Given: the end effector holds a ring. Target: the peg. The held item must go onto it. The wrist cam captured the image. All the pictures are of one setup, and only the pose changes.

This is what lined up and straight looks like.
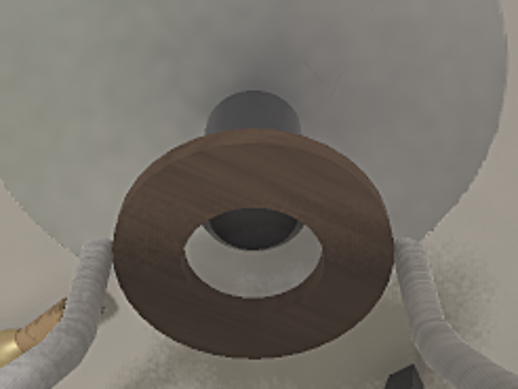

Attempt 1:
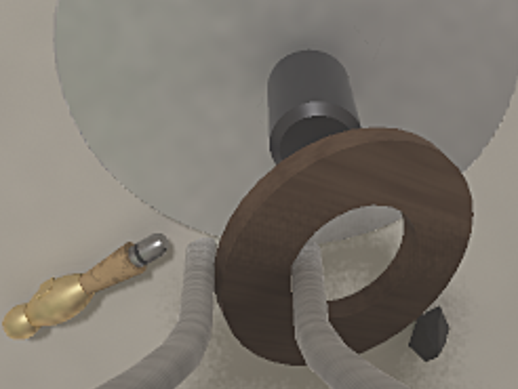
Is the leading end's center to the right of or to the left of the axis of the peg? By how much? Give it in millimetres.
2.0 mm right
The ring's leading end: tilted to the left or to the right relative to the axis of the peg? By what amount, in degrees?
20 deg left
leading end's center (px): (343, 248)
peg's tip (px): (317, 148)
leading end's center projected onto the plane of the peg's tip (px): (326, 140)

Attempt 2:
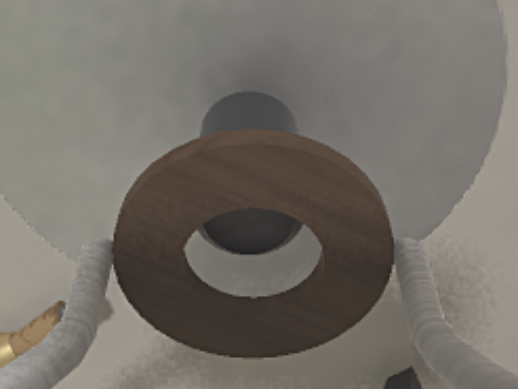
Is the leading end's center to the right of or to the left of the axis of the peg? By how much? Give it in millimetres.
0.8 mm right
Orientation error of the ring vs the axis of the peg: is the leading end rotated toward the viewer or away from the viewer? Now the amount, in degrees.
0 deg
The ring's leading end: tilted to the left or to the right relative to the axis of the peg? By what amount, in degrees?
0 deg
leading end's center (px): (253, 247)
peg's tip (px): (248, 219)
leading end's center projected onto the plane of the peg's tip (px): (253, 222)

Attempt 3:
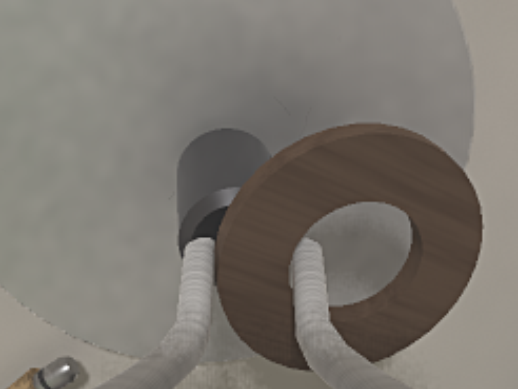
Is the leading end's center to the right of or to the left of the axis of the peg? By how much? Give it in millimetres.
17.2 mm right
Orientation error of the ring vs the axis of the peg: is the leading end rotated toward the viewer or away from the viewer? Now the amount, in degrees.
3 deg toward
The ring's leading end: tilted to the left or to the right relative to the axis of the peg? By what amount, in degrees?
6 deg left
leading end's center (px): (348, 250)
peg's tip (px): (237, 246)
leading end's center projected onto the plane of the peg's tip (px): (343, 238)

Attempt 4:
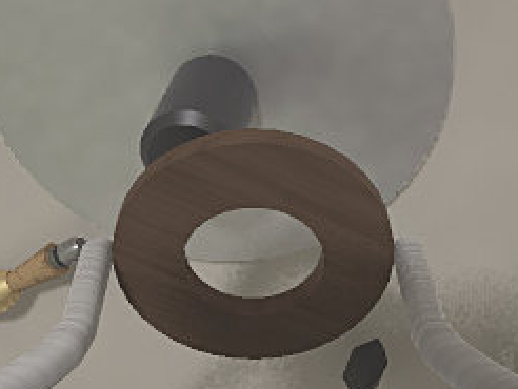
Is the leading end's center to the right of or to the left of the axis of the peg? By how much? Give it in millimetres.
15.5 mm right
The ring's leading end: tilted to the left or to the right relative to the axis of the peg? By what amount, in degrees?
7 deg left
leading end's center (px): (253, 247)
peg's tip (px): (186, 160)
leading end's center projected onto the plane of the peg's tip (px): (269, 171)

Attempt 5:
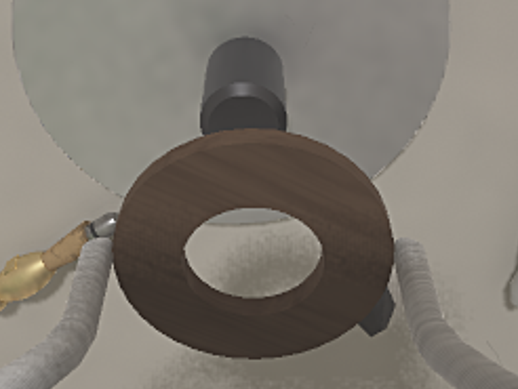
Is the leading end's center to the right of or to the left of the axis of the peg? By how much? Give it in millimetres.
2.1 mm right
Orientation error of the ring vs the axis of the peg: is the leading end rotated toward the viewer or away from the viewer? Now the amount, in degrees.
0 deg
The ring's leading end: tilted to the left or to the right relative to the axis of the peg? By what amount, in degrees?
0 deg
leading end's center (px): (253, 247)
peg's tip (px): (243, 126)
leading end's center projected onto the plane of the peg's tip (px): (253, 109)

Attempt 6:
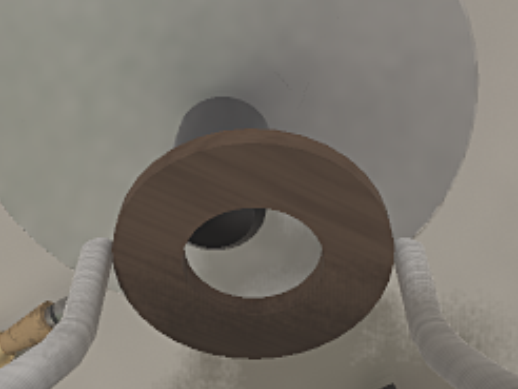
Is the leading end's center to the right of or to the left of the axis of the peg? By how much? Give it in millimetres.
8.0 mm right
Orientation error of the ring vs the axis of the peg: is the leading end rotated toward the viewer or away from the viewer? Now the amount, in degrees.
3 deg toward
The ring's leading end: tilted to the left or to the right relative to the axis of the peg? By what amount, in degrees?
3 deg left
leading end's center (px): (253, 247)
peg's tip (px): (210, 212)
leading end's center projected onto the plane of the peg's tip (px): (256, 211)

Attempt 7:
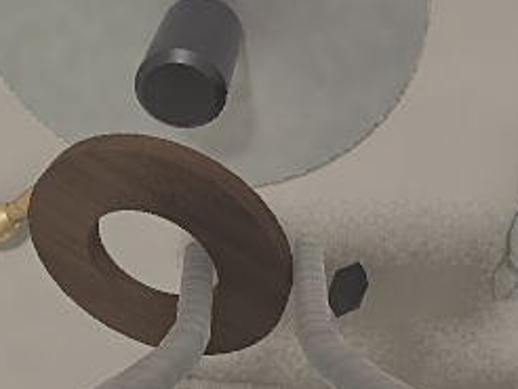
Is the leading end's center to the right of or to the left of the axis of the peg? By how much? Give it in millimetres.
5.5 mm right
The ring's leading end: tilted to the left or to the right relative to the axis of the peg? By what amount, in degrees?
9 deg right
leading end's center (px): (160, 246)
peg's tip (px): (178, 95)
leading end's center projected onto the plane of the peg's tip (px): (202, 108)
